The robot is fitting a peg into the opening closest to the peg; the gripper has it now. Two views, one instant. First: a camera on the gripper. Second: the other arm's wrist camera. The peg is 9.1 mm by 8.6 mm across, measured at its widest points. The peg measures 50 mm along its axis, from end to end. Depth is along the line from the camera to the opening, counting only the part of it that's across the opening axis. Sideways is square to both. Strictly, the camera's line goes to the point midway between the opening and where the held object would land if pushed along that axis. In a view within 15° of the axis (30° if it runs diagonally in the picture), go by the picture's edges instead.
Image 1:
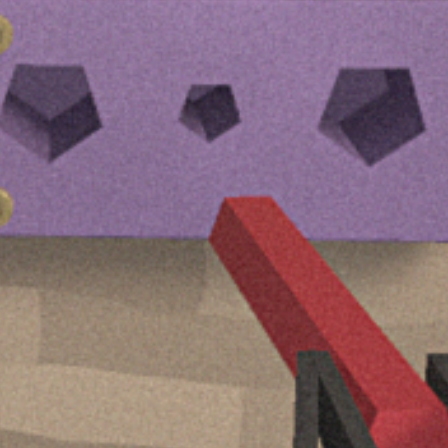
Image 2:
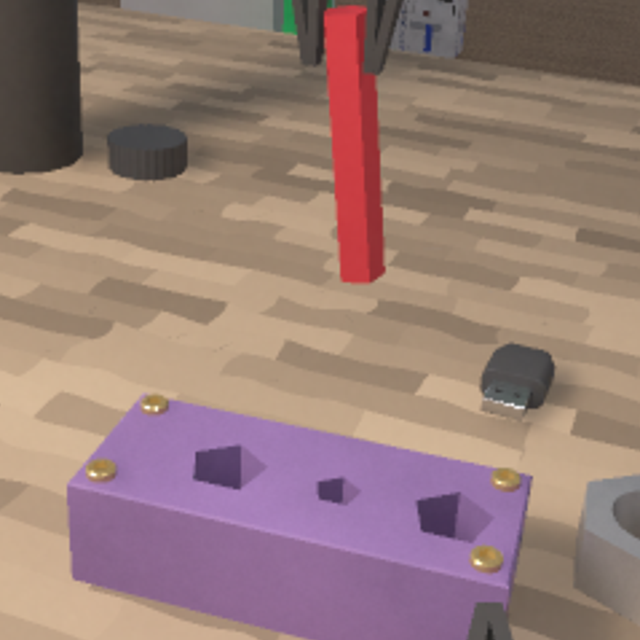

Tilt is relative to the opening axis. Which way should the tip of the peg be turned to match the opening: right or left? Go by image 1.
Right
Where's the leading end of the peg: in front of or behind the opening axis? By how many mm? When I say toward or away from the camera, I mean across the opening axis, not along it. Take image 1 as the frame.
1 mm in front
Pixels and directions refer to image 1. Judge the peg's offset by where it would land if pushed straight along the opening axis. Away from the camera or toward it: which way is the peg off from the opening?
toward
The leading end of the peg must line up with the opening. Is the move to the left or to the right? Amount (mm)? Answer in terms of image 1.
1 mm right
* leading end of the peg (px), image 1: [246, 227]
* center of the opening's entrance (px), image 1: [209, 111]
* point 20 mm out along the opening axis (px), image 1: [225, 150]
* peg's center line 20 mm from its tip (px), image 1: [297, 298]
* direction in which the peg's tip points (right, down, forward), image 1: [-0.08, -0.20, 0.98]
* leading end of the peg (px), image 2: [360, 275]
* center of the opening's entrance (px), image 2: [337, 490]
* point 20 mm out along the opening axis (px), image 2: [343, 412]
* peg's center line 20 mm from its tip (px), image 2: [354, 175]
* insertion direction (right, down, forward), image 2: [-0.06, 0.88, 0.46]
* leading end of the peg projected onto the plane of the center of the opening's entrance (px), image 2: [342, 494]
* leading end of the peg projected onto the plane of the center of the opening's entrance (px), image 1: [200, 105]
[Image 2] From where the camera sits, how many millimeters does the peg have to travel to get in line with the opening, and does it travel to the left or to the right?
1 mm, to the left
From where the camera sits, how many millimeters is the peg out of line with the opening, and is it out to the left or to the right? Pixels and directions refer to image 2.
1 mm, to the right
